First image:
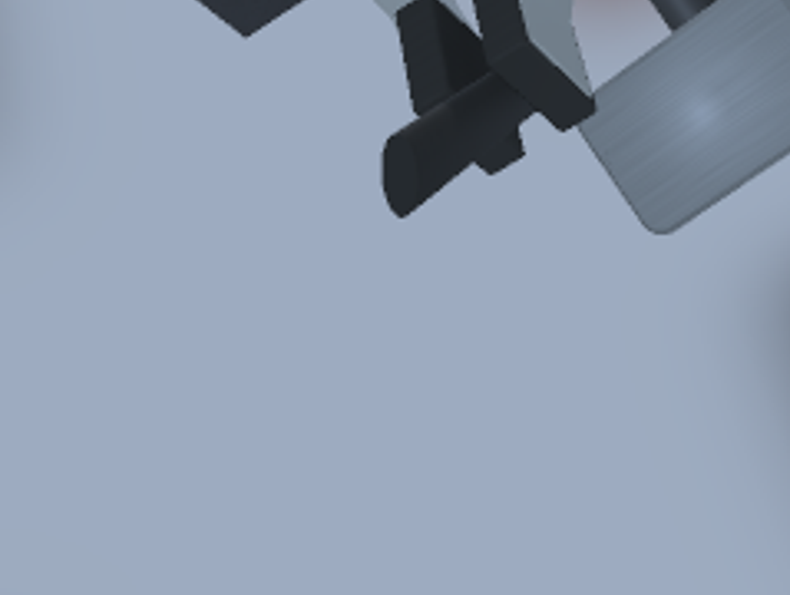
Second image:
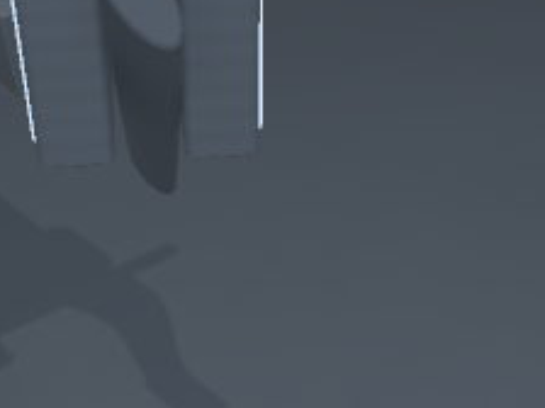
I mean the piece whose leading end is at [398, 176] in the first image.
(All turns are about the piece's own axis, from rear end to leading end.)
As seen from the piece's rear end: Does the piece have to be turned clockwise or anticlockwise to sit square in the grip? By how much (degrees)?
clockwise, 29 degrees
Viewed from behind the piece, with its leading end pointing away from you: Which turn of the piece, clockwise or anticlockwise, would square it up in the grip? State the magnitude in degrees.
clockwise, 29 degrees
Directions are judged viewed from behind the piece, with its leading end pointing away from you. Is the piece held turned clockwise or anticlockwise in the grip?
anticlockwise
